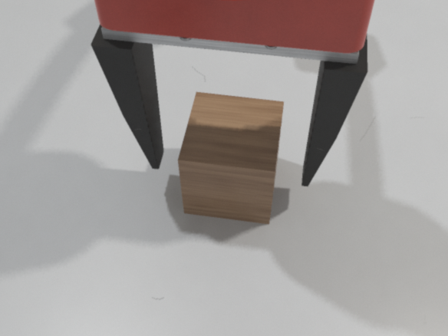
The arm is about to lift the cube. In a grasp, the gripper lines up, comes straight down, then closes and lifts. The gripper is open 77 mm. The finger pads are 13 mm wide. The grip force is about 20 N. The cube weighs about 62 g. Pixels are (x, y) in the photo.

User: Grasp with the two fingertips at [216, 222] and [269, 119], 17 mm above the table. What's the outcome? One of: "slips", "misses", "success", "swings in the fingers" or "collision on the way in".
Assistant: success
